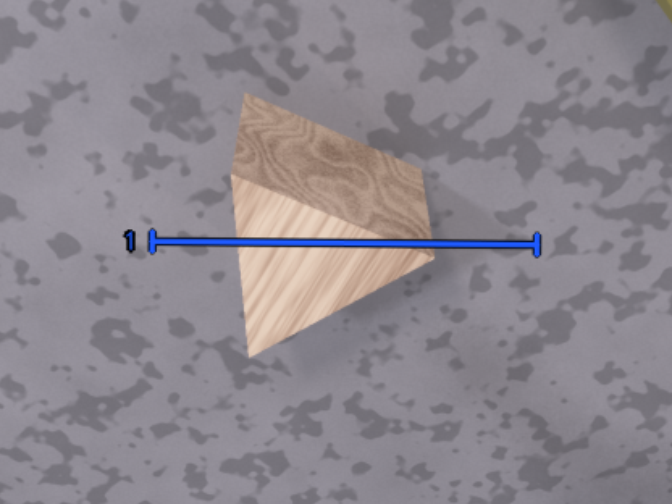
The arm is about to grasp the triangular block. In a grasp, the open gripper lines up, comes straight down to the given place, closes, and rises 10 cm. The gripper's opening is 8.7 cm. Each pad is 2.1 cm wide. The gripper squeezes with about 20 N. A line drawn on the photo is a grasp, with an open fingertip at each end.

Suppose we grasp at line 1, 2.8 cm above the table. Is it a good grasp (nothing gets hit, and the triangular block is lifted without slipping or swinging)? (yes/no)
yes
